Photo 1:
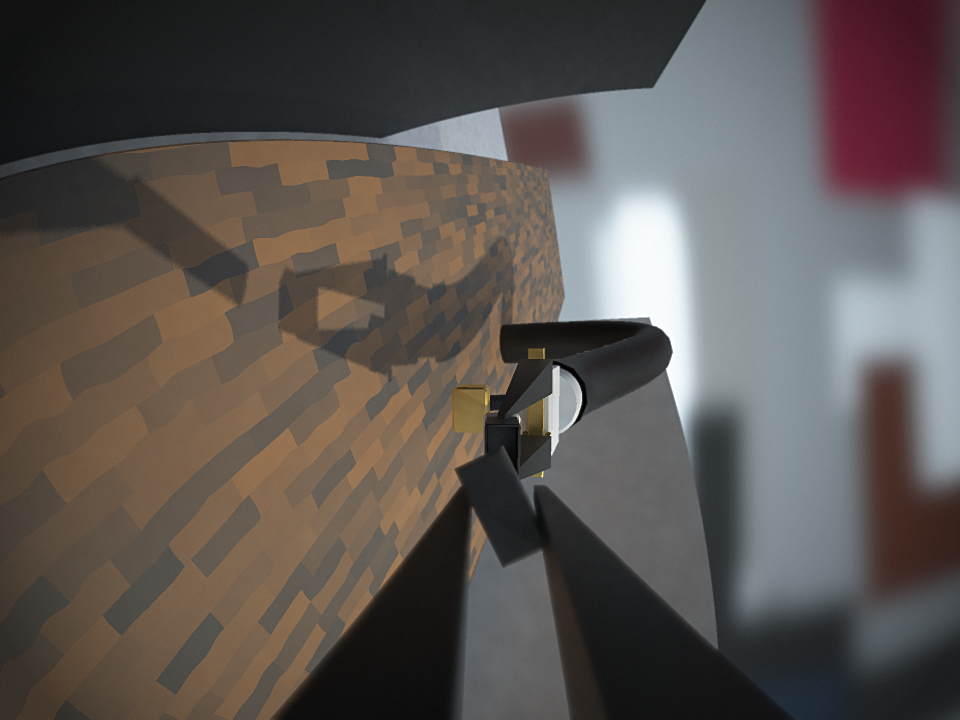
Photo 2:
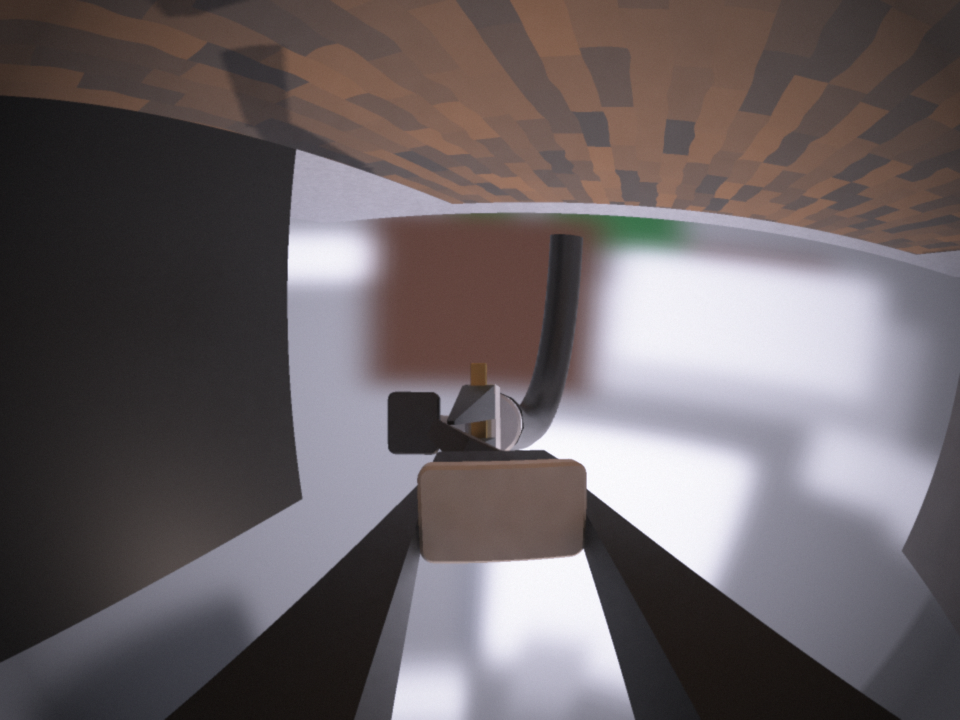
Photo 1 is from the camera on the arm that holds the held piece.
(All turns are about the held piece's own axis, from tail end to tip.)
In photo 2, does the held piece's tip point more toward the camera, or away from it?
toward
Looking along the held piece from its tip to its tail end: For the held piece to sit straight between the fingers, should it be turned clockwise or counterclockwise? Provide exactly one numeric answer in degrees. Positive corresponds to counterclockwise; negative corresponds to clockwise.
+26
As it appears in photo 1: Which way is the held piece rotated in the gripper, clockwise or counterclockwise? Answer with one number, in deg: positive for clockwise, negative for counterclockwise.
-26
